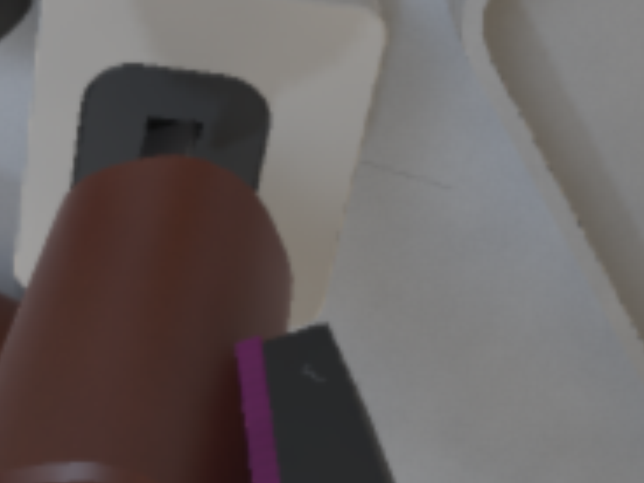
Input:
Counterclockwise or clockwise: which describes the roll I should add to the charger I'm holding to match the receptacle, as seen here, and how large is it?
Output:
Clockwise, 30°.

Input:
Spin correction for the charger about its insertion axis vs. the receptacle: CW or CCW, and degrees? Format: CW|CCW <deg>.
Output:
CW 30

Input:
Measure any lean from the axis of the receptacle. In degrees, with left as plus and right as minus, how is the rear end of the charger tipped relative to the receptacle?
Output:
+8°

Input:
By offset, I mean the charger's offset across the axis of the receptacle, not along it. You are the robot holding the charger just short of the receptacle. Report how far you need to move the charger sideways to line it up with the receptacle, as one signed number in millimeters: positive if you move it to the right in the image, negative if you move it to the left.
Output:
-3.2 mm

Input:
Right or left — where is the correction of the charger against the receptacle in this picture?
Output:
Left

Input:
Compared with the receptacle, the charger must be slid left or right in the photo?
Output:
Left

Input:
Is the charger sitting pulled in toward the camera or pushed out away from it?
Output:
Pulled in toward the camera, 4.5 mm.

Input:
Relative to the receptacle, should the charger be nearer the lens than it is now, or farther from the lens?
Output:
Farther

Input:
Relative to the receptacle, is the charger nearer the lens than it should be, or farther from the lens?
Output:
Nearer
